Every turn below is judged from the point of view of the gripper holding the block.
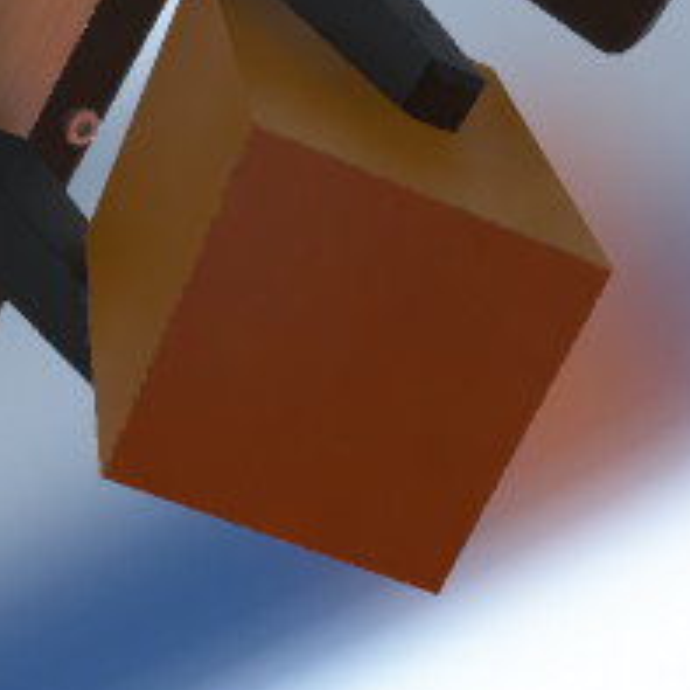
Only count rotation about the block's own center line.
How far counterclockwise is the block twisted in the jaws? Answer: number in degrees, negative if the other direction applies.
-7
